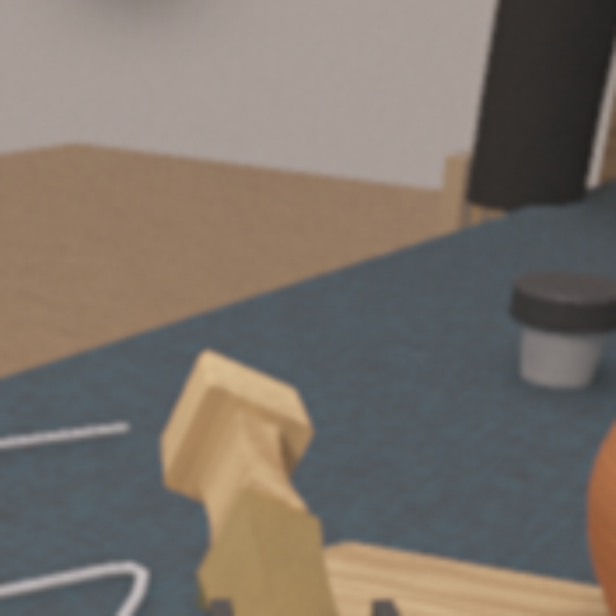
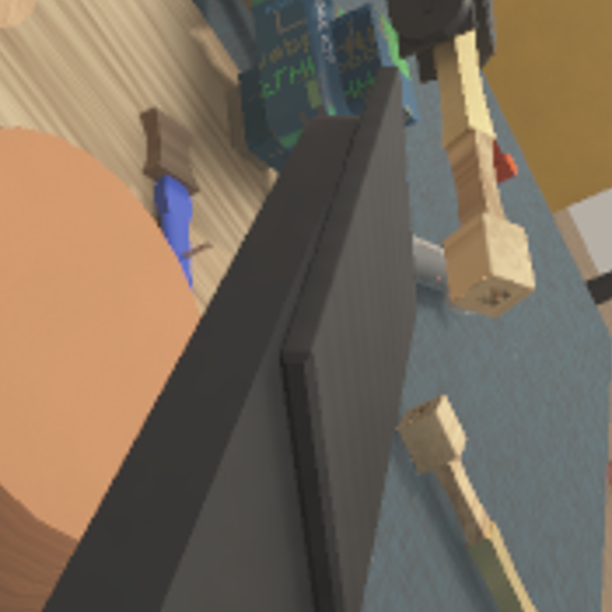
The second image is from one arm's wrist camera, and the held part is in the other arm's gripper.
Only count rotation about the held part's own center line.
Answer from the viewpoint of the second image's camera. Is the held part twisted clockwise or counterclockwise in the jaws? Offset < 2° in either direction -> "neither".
Counterclockwise
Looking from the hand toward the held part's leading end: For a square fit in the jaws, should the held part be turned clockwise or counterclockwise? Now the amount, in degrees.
Counterclockwise, 24°
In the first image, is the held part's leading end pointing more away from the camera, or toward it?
Away
